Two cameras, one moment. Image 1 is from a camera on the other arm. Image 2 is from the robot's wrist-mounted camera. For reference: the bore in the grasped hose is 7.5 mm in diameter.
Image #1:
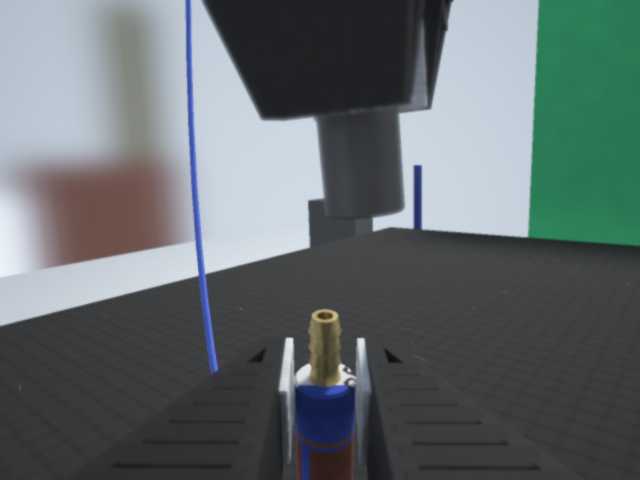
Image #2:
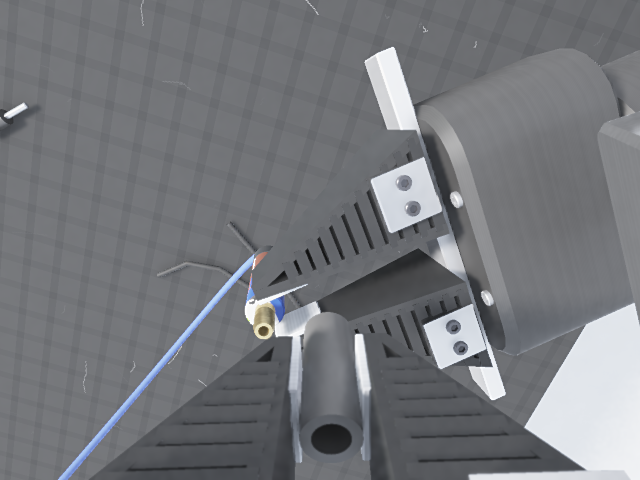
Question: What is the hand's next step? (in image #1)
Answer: Tilt the grasped hose's tail end 6 deg right and 7 deg to the near side, pivoting on its leading end. Move the grasped hose 6.8 mm left and 20.5 mm to the far side. Then guide it straight on.
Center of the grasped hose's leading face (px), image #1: [365, 212]
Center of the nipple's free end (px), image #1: [325, 315]
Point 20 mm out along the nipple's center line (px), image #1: [325, 225]
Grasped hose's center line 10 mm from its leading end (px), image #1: [359, 143]
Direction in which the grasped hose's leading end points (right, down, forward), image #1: [0.10, 0.97, 0.20]
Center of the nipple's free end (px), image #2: [263, 331]
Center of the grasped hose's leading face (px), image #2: [327, 331]
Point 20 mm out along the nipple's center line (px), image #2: [261, 364]
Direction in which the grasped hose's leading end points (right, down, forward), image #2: [-0.01, -0.39, 0.92]
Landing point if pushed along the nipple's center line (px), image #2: [317, 290]
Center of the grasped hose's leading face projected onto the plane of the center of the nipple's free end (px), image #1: [360, 375]
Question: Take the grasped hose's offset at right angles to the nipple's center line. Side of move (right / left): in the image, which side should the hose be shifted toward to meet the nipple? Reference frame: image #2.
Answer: Left
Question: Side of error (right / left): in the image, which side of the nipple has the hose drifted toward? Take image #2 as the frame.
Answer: Right
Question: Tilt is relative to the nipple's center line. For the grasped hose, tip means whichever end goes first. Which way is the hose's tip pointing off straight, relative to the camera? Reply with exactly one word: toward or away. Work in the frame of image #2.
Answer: toward
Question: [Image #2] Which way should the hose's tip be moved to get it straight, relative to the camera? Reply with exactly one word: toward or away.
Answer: away
